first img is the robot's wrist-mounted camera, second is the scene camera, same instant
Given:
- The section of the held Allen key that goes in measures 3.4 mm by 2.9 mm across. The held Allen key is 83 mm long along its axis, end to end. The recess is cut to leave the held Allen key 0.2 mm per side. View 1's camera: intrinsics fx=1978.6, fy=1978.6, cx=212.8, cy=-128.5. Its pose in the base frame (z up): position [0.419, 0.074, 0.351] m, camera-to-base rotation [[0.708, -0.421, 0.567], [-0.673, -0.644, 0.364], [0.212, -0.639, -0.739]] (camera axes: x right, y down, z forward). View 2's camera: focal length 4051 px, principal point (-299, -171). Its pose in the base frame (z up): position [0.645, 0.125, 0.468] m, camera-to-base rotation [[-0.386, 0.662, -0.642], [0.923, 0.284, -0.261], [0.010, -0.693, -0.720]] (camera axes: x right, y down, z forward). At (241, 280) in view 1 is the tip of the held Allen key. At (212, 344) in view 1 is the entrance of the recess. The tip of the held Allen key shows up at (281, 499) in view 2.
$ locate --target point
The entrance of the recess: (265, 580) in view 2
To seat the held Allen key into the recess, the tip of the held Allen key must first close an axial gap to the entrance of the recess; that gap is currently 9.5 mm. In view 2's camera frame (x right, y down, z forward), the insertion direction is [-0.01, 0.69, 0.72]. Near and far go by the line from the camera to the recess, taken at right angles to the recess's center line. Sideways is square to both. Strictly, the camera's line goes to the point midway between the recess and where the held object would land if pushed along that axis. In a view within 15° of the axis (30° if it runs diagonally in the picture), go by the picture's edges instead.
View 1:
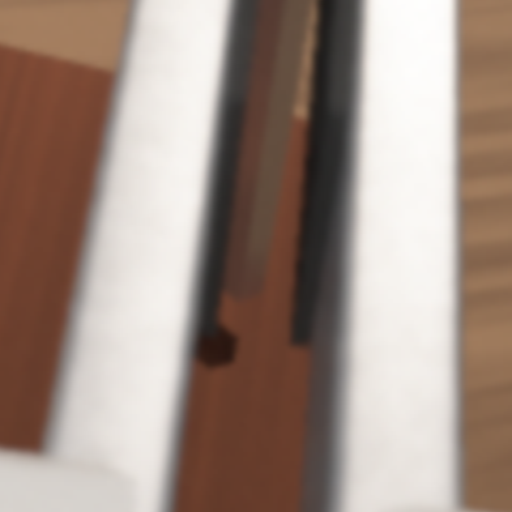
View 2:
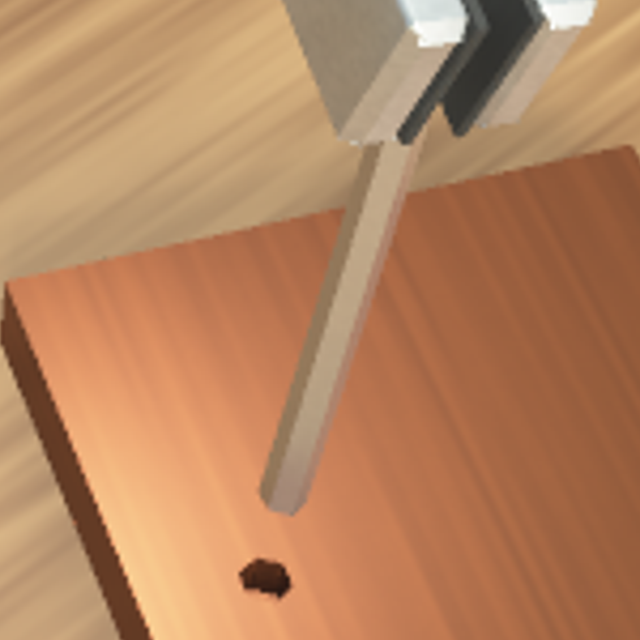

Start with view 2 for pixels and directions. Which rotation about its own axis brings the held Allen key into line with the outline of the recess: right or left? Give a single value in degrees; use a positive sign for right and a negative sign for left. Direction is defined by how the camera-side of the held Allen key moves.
-2
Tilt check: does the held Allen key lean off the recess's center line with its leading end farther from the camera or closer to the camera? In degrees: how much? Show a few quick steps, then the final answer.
Leading end at (281, 499)
30 mm back along its center line: (382, 181)
If it were straight, that would be at (335, 225)
The difference has a component of 56.8 px farther from the camera
At about 12.21 px/mm, that's 56.8 / 12.21 = 4.7 mm
Its top leans asin(4.7 / 30) = 9° that way, so its leading end points closer to the camera
So: 9 degrees closer
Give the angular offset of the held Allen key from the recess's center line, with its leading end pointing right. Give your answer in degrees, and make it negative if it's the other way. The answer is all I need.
-5
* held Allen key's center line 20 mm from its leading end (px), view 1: (264, 130)
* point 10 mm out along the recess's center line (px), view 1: (245, 274)
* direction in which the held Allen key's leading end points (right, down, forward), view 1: [-0.05, 0.60, 0.80]
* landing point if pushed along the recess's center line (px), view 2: (266, 577)
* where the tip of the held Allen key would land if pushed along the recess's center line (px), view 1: (211, 346)
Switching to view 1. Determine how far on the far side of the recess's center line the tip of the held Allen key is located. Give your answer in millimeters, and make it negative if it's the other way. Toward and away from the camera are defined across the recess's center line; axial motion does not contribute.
-0.2
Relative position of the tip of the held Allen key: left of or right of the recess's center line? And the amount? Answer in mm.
0.1 mm left
